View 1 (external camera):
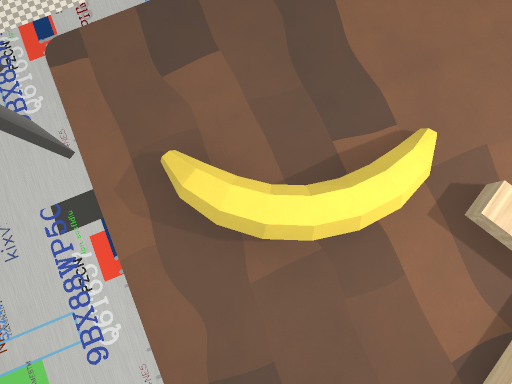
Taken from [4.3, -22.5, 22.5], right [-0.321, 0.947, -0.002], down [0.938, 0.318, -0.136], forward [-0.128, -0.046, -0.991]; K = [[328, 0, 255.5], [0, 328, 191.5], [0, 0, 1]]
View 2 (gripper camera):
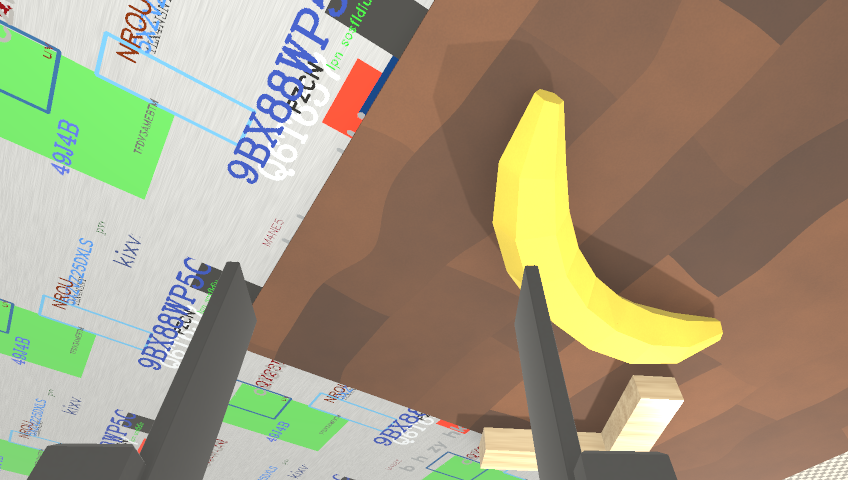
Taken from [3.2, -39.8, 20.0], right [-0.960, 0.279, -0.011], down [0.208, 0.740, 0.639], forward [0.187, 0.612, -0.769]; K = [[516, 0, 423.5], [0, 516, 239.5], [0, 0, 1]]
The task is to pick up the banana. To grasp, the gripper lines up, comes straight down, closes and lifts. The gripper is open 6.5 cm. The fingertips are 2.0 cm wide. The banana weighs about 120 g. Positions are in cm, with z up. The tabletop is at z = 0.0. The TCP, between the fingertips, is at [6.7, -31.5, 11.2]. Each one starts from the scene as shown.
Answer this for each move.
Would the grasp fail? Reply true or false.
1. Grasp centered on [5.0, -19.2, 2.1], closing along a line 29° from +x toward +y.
true
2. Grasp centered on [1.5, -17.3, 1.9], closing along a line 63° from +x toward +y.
true
